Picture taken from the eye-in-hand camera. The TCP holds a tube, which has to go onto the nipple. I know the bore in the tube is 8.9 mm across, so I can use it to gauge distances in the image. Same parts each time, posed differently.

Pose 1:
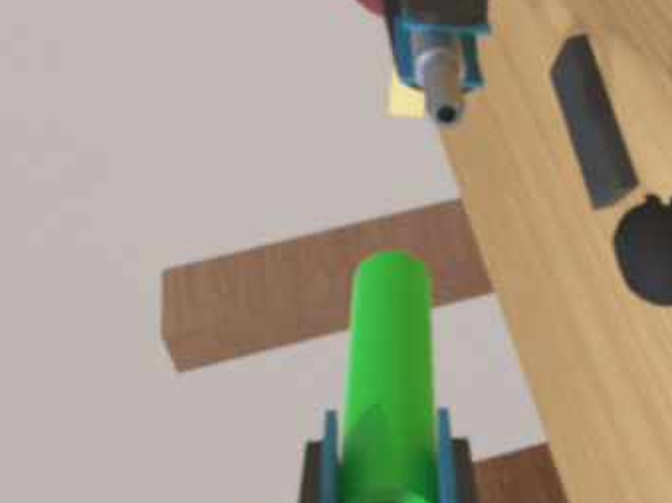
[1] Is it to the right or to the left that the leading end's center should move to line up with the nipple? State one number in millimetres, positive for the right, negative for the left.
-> 13.1
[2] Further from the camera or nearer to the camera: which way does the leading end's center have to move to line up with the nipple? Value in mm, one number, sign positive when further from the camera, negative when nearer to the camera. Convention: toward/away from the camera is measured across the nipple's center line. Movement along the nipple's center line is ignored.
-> -17.8

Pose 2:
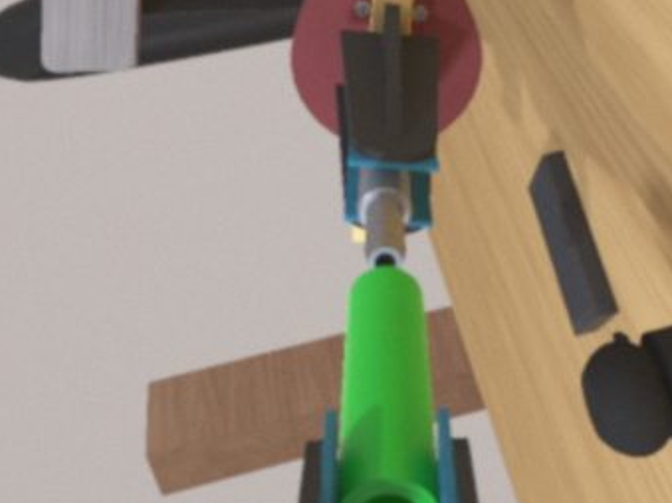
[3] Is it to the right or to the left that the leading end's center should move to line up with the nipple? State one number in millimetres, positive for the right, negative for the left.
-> 0.1
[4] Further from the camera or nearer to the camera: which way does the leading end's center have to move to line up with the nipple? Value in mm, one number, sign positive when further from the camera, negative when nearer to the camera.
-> 0.0

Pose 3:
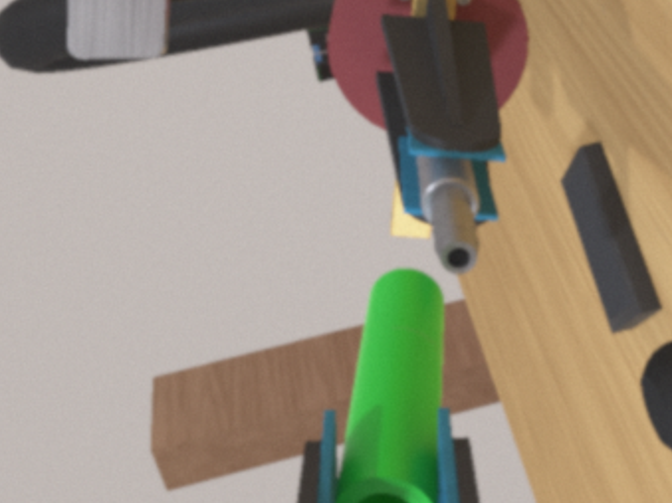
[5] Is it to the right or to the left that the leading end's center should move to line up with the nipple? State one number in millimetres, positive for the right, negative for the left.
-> 10.3
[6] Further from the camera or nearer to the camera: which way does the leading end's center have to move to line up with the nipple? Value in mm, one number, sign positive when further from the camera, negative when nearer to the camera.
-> -7.3

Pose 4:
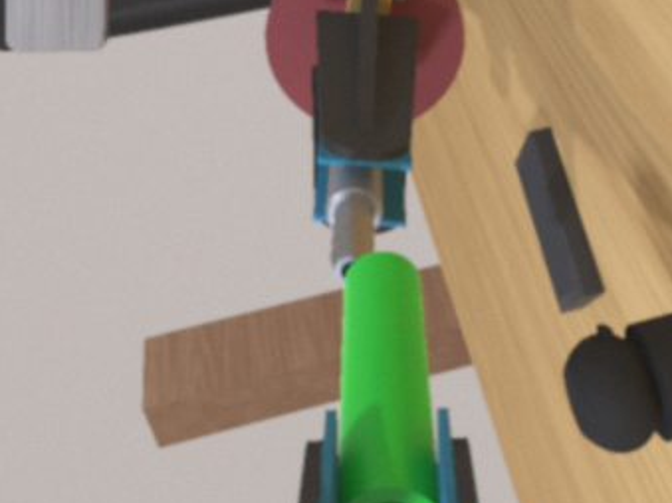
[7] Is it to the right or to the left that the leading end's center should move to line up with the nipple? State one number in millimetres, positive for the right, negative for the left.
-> -5.6
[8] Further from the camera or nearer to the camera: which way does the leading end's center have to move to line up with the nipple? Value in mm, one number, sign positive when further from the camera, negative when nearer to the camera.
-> -0.3

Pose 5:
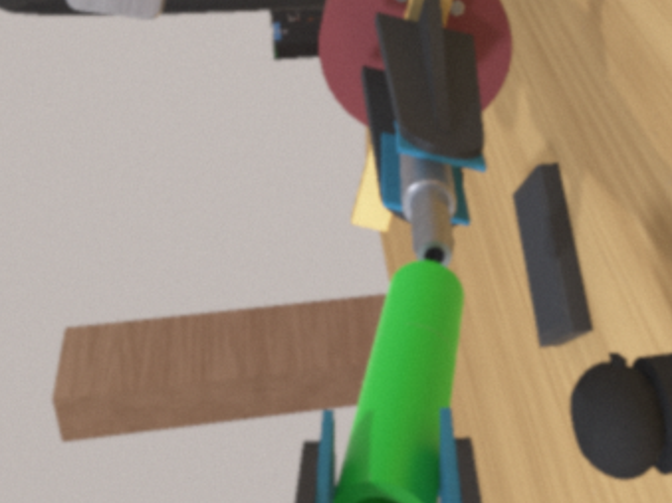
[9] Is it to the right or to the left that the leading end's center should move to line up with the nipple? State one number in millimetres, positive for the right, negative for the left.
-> 2.1
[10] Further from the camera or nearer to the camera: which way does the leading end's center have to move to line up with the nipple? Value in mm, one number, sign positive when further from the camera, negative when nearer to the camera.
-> -0.4

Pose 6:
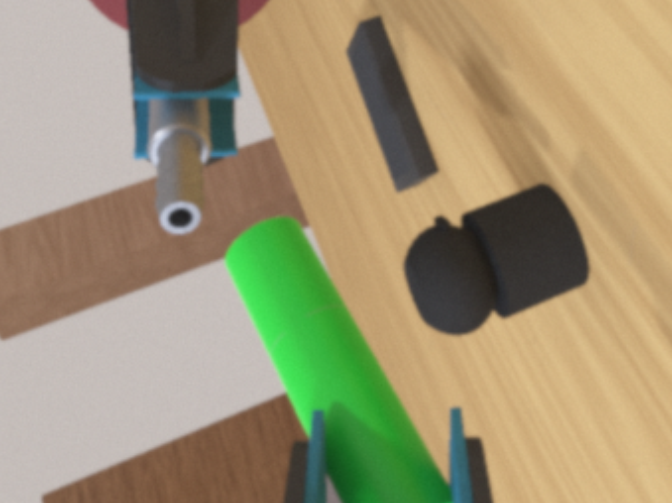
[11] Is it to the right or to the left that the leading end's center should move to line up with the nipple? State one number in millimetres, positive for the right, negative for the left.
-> -13.4
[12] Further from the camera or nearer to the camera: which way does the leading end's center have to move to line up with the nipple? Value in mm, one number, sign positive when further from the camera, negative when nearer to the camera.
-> -2.1
